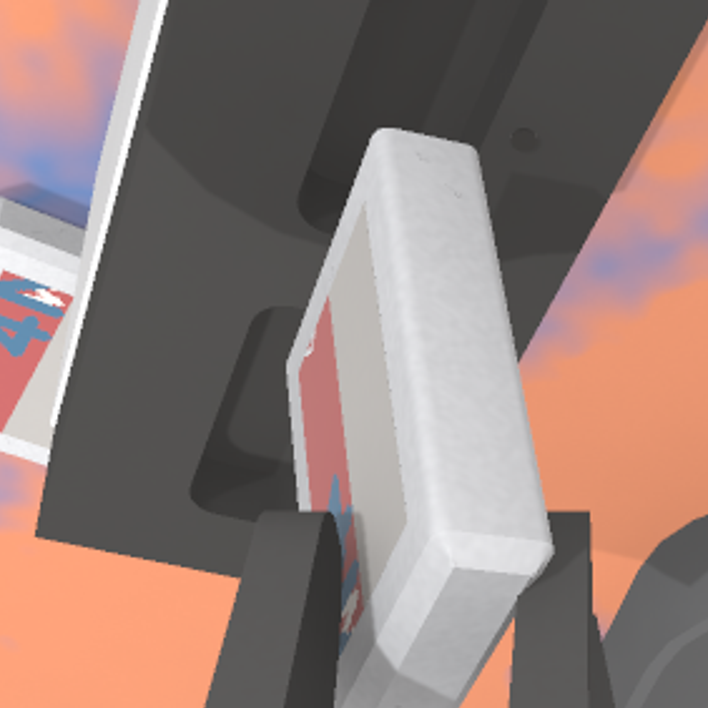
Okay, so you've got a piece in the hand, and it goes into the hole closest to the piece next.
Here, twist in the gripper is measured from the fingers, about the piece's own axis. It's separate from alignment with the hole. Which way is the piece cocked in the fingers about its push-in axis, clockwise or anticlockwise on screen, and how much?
clockwise, 24°

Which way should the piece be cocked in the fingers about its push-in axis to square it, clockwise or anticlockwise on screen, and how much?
anticlockwise, 24°

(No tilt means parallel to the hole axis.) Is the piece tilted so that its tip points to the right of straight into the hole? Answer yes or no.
no

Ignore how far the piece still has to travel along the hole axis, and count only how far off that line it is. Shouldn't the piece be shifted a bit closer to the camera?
Yes

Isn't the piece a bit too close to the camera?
No

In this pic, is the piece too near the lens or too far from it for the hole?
Too far

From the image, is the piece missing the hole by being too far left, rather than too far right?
Yes

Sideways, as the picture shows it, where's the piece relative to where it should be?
Too far left

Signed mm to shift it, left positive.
-2.8 mm
